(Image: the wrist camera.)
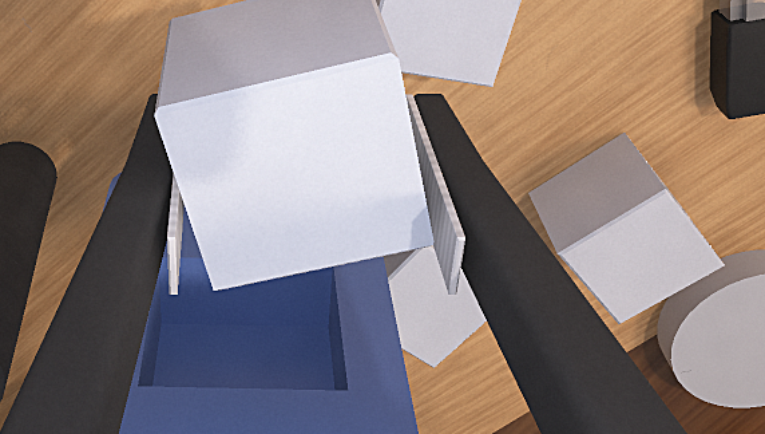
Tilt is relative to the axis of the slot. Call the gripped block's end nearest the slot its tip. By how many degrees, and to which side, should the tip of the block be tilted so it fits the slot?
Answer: 14.7° to the left
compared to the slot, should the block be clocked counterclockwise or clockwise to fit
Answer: clockwise
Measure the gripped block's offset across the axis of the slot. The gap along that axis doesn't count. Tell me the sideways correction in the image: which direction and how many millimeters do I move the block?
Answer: Left, 11.9 mm
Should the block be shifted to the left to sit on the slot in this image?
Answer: Yes
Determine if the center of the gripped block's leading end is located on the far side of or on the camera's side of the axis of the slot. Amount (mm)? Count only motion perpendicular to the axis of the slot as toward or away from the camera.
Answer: camera's side, 6.7 mm
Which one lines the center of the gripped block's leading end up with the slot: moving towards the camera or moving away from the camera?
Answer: away
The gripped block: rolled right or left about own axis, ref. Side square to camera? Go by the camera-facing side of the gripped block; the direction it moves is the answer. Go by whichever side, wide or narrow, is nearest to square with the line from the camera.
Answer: left
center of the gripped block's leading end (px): (314, 208)
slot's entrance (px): (244, 317)
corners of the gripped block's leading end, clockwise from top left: (221, 177), (394, 139), (429, 246), (219, 290)
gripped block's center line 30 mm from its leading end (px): (272, 49)
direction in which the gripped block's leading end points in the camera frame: [0.25, 0.86, 0.45]
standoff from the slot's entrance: 29.9 mm
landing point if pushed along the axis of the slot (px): (307, 344)
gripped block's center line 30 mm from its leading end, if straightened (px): (322, 44)
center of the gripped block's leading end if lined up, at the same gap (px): (245, 184)
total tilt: 14.7°
